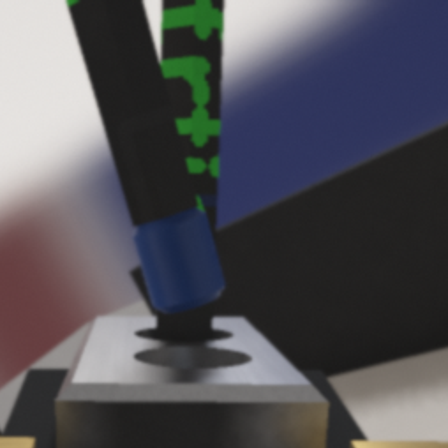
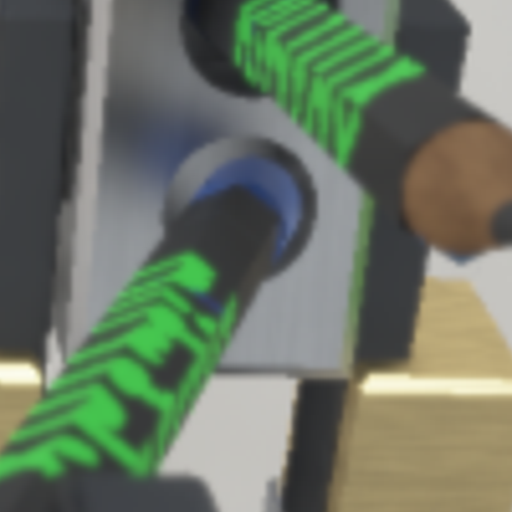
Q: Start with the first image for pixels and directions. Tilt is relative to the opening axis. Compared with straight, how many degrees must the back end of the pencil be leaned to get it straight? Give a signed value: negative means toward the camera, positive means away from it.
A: +4°
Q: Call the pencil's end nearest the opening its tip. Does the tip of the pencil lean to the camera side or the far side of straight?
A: It leans to the far side, by 4°.
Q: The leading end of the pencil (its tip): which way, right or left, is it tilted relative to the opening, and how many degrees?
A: Right, 17°
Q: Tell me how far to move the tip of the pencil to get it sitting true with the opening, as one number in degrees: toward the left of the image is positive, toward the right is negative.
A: 17°
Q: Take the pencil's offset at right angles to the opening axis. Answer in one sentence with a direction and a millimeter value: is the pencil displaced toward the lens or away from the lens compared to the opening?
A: It is displaced 2.0 mm away from the lens.
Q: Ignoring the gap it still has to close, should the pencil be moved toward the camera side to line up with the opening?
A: Yes
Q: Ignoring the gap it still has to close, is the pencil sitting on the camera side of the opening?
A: No
